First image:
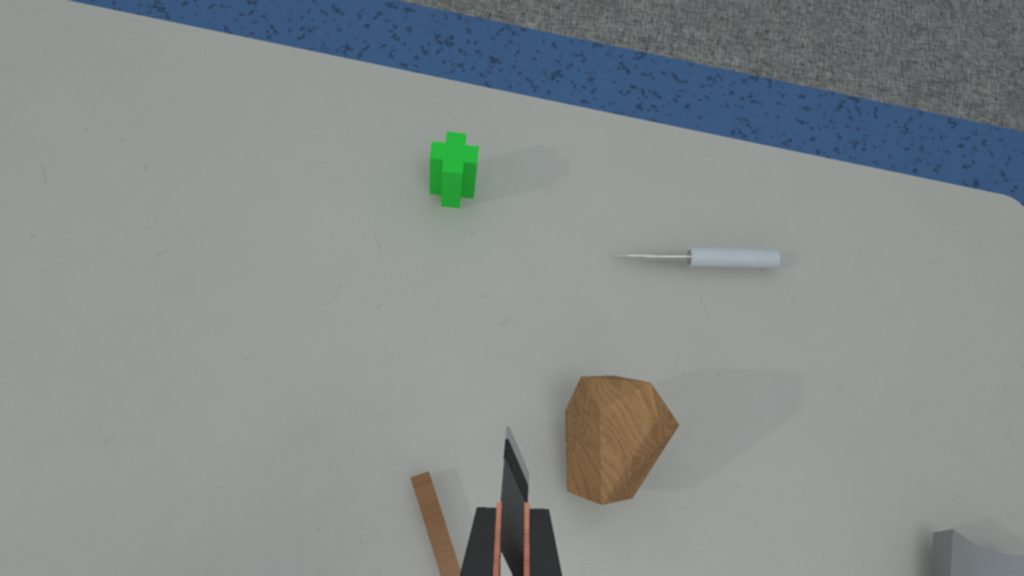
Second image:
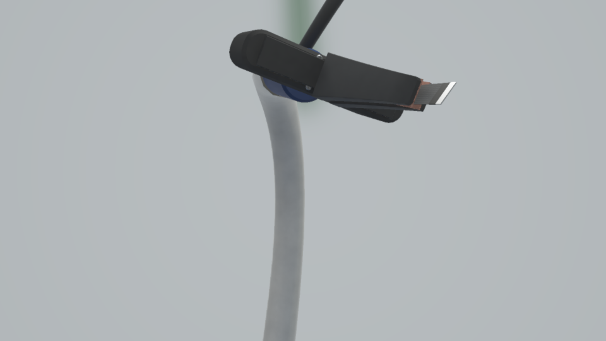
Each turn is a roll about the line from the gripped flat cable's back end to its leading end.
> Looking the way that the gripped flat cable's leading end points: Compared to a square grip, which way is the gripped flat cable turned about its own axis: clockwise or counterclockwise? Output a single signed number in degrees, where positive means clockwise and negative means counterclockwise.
-19
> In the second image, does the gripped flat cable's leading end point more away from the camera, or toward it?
toward
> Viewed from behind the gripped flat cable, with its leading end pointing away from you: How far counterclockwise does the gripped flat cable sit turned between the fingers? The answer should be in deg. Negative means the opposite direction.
19
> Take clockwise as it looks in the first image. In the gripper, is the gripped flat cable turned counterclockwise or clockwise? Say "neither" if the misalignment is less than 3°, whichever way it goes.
counterclockwise
